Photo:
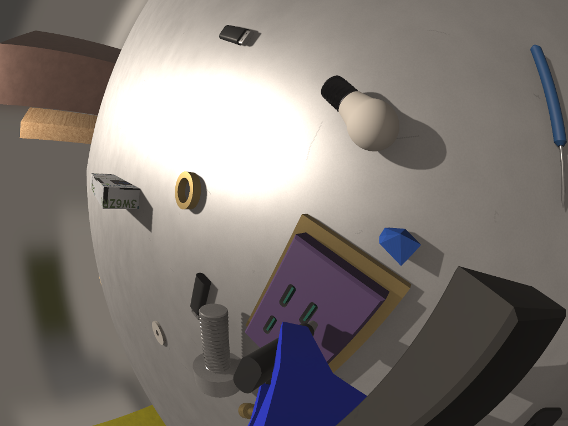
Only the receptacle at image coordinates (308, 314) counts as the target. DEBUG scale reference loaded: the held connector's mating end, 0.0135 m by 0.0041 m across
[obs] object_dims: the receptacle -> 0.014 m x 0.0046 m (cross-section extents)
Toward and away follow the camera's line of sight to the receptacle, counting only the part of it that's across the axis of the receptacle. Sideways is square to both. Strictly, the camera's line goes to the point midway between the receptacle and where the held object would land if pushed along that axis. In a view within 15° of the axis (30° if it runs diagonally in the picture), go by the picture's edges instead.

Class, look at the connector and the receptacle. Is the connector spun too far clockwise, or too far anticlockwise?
anticlockwise
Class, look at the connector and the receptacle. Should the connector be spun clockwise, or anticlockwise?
clockwise
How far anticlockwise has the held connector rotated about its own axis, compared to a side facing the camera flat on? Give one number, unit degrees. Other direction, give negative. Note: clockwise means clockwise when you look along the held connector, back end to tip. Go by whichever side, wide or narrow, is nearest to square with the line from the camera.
+20
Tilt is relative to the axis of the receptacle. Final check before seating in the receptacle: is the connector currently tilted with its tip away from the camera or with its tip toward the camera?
It is tilted with its tip 9° away from the camera.
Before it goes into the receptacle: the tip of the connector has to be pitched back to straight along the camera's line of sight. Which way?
Toward the lens
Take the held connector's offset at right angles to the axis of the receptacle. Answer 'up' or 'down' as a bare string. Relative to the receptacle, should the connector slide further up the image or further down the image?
up
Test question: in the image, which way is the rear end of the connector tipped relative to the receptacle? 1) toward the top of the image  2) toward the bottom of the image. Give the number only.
1
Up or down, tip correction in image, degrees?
Up 2°
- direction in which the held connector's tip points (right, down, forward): [0.51, 0.13, 0.85]
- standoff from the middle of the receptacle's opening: 0.56 cm
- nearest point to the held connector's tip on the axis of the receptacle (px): (301, 318)
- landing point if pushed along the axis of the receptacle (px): (314, 327)
